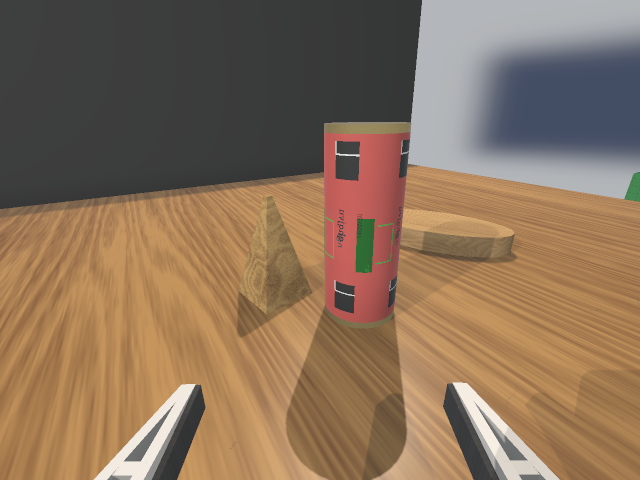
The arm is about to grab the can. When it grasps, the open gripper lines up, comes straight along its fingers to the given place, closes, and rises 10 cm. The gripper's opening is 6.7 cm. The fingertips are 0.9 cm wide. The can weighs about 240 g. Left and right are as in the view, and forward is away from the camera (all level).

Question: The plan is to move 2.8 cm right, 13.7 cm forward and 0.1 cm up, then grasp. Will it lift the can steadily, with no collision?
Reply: Yes

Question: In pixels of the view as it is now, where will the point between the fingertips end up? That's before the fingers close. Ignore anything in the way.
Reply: (362, 226)

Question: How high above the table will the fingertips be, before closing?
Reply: 6.7 cm
